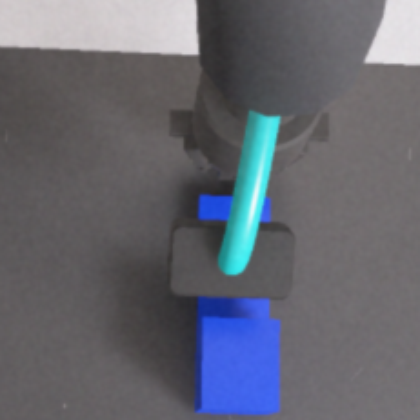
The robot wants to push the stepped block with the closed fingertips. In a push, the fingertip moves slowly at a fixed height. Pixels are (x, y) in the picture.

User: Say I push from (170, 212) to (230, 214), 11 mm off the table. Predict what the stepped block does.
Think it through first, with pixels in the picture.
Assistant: In the picture, it goes mostly right.
The center of mass is at (234, 336).
The push's line passes above the center of mass.
Pushing right, above the center of mass, turns it clockwise.
Answer: It slides, and turns clockwise by about 20° (seen from above).
